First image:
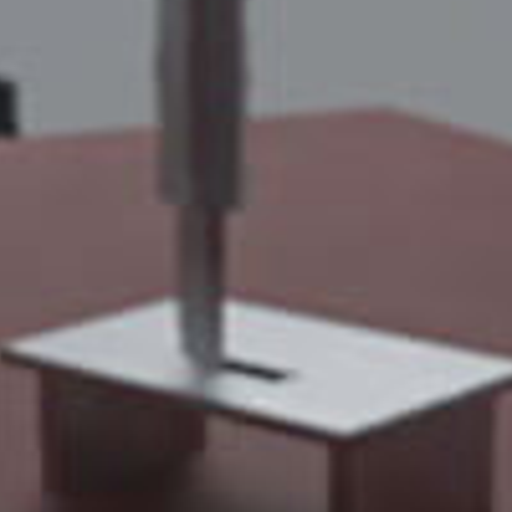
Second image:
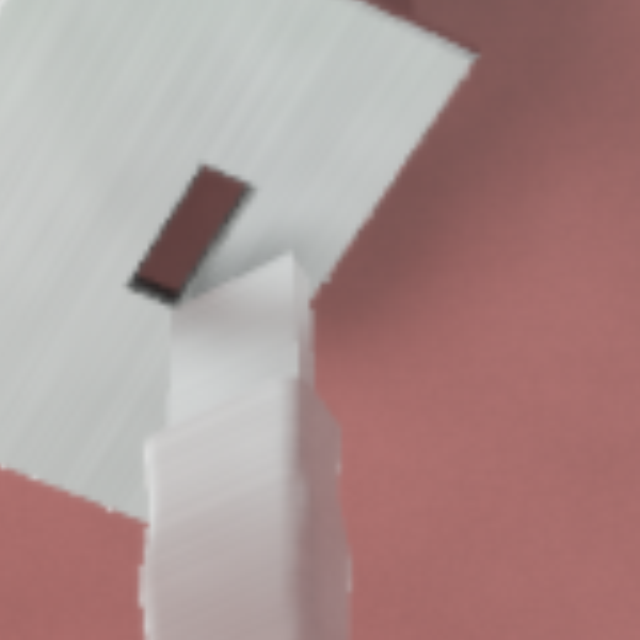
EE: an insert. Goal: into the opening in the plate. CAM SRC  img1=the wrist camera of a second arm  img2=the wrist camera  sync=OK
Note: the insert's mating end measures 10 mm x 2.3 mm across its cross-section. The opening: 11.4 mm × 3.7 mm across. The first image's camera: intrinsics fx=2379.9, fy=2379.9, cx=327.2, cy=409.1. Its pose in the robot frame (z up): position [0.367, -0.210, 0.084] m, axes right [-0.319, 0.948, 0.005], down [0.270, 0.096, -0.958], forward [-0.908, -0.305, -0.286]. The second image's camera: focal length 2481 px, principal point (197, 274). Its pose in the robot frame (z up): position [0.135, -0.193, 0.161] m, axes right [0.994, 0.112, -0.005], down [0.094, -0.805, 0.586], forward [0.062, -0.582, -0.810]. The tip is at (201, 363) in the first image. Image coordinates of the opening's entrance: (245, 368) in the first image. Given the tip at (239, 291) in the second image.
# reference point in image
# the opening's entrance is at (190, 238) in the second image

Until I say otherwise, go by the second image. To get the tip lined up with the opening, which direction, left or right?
Left
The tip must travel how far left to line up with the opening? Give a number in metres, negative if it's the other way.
+0.003
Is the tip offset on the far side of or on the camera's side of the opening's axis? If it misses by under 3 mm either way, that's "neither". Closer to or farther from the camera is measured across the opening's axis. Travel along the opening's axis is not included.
Far side
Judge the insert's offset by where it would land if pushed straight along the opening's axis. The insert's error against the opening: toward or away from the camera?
Away
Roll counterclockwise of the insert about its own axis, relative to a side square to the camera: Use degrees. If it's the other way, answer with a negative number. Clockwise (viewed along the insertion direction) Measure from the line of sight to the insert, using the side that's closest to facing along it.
+29
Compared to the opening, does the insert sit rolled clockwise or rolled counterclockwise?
Clockwise
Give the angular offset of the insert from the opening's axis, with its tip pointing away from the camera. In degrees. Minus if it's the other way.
+1
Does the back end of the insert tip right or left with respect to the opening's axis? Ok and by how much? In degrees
0 degrees
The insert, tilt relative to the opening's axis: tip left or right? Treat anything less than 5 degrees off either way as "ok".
ok
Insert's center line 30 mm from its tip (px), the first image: (201, 70)
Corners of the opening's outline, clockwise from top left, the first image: (192, 363), (216, 355), (298, 374), (274, 382)
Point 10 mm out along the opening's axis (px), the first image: (244, 274)
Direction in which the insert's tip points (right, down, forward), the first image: [-0.01, 0.96, 0.29]
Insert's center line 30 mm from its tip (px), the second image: (245, 577)
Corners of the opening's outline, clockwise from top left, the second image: (204, 168), (251, 189), (177, 305), (131, 286)
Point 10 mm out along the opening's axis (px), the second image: (189, 323)
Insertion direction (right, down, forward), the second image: [0.01, -0.59, 0.81]
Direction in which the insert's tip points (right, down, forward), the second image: [0.00, -0.58, 0.82]
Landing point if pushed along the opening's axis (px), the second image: (238, 280)
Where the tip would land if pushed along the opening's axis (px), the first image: (201, 375)
